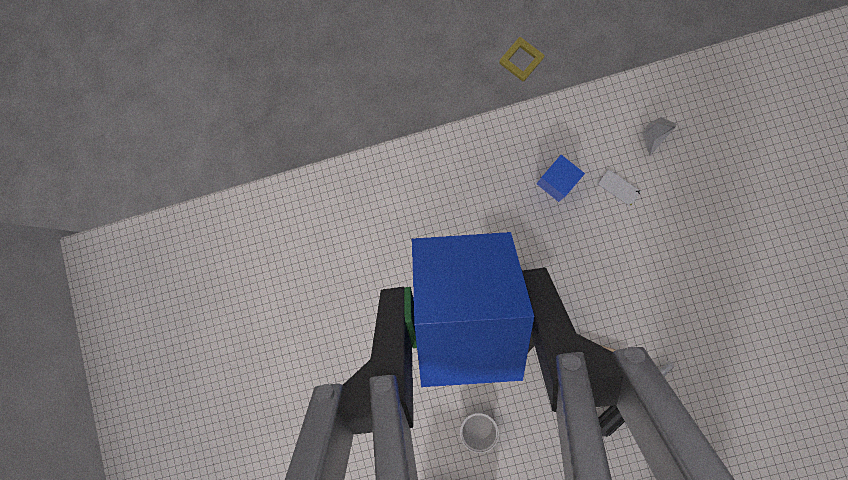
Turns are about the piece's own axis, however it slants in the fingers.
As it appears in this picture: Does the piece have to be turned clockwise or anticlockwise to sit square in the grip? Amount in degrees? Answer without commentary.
anticlockwise, 6°

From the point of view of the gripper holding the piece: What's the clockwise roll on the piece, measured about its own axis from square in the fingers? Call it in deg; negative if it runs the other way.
6

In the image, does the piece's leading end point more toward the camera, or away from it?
away
